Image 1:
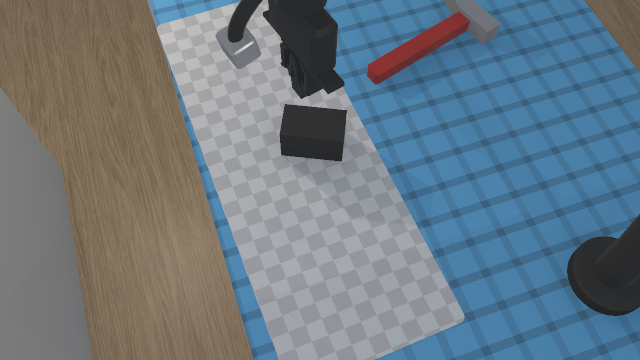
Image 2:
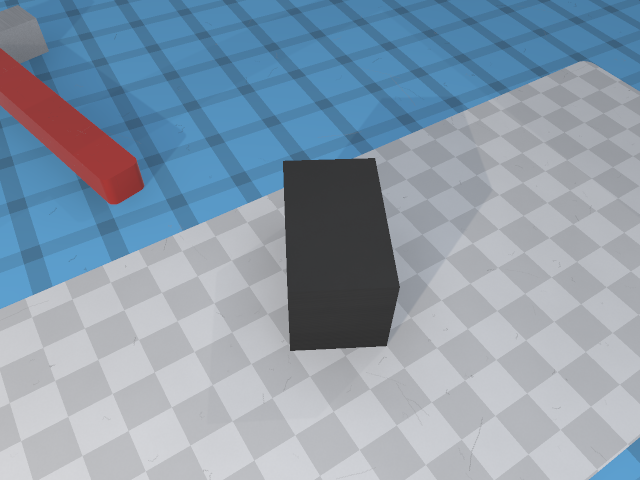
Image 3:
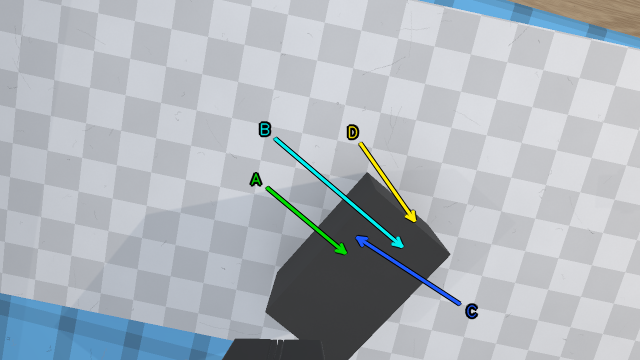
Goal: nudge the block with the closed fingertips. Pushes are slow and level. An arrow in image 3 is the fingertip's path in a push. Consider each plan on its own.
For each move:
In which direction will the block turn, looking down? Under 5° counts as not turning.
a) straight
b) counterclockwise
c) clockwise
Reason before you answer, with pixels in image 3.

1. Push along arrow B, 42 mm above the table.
Center of mass: (353, 264)
Path: (275, 138) to (401, 246)
Looking along the push, its line passes 26 mm left of the center of mass.
Pushing on the left turns it clockwise.
Answer: c

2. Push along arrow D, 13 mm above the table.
Center of mass: (353, 264)
Path: (360, 143) to (414, 220)
Looking along the push, its line passes 39 mm left of the center of mass.
Pushing on the left turns it clockwise.
Answer: c
